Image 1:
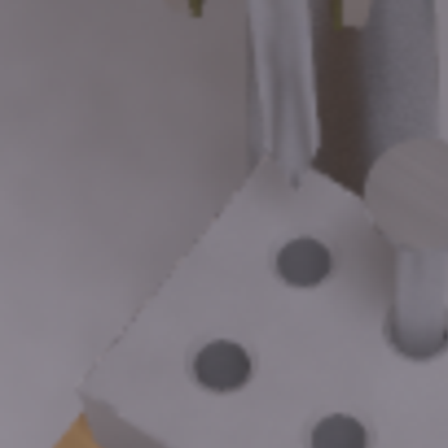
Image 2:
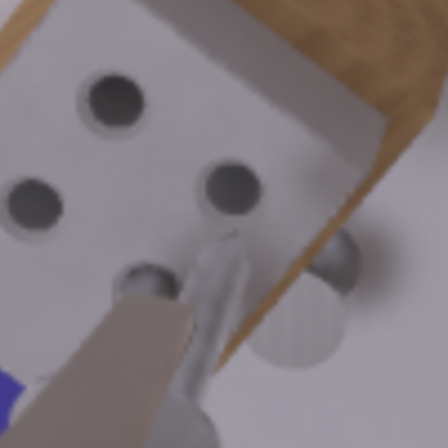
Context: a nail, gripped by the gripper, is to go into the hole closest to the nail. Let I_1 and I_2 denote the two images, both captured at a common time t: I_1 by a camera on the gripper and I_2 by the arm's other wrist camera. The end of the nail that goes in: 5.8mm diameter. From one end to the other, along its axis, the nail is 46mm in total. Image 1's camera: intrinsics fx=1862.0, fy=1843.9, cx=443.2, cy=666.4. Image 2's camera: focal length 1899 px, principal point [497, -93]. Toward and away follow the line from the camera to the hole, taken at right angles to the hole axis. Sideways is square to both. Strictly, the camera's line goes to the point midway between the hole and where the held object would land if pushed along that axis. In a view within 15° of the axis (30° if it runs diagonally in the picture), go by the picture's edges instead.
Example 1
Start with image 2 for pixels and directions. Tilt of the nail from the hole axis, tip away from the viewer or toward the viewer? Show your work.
Tip at [235, 234]
30 mm back along its center line: [182, 368]
If it were straight, that would be at [168, 373]
The difference has a component of 10.3 px toward the viewer
At about 9.65 px/mm, that's 10.3 / 9.65 = 1.1 mm
Its rear end leans asin(1.1 / 30) = 2° that way, so its tip points away from the viewer
=> Away
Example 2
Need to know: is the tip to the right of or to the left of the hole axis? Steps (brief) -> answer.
Tip at [235, 234], hole at [231, 193]
Gap along the axis ≈ 11.2 mm
Pushed straight in, it lands at [256, 192]
Its miss has a component of 21.3 px to the right
Scale that way ≈ 8.87 px/mm
Offset = 21.3 / 8.87 = 2.4 mm
=> Right
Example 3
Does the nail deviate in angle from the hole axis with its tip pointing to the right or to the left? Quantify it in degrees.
2 degrees left
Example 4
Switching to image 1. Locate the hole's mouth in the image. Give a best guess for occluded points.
[303, 257]
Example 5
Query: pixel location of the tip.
[296, 186]
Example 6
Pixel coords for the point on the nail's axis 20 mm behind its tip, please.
[285, 75]
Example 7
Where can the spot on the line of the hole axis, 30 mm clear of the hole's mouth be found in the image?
[293, 113]
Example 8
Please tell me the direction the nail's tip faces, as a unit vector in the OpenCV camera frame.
[-0.02, 0.32, 0.95]
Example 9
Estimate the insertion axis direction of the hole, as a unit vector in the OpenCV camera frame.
[-0.04, 0.28, 0.96]
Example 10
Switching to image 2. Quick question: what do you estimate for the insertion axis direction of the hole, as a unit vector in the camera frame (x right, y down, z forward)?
[0.07, -0.26, 0.96]
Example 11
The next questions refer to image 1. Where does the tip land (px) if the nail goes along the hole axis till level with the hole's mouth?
[300, 236]
